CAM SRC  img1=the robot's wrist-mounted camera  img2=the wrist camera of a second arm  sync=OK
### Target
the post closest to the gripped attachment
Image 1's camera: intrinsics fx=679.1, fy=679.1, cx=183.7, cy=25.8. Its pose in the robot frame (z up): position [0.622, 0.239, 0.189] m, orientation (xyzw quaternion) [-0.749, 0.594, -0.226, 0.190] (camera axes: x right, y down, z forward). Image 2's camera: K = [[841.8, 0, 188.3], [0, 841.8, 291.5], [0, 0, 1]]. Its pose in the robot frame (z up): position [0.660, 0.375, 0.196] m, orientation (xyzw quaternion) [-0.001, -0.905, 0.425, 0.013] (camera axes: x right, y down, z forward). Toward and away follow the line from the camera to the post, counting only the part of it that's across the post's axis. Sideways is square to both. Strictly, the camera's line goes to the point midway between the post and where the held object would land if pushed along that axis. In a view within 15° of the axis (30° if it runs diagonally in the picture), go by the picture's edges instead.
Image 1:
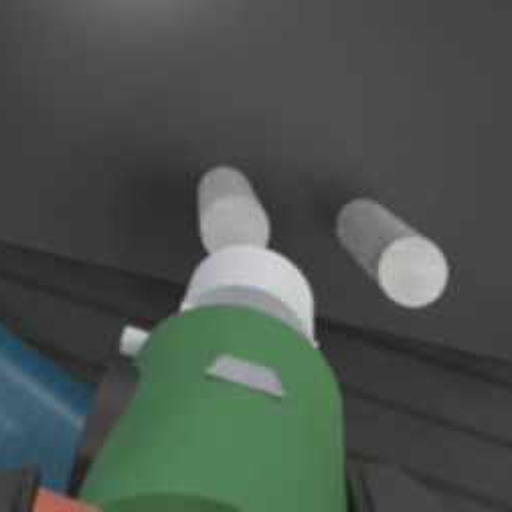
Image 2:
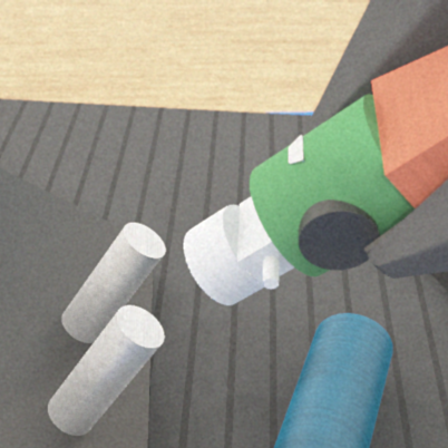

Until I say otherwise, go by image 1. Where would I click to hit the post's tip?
[235, 230]
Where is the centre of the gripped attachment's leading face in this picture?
[249, 302]
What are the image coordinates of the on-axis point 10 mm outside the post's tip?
[239, 243]
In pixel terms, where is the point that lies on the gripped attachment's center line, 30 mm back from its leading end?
[225, 445]
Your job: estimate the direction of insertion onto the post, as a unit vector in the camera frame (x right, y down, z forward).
[0.00, 0.06, 1.00]
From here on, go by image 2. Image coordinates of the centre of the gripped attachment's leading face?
[212, 267]
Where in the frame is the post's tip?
[140, 326]
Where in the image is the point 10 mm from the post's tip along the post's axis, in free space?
[162, 299]
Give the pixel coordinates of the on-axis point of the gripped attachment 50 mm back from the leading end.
[397, 156]
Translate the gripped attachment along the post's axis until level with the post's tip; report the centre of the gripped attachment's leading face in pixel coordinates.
[160, 329]
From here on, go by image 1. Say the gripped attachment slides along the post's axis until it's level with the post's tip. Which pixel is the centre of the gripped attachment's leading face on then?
[238, 261]
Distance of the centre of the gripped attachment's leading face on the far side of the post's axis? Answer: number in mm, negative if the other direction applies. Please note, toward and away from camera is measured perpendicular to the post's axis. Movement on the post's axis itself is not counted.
6.0
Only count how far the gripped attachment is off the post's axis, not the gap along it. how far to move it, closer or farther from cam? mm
closer, 6.0 mm
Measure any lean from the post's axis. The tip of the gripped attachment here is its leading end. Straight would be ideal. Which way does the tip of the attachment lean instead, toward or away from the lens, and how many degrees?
Toward the lens, 10°
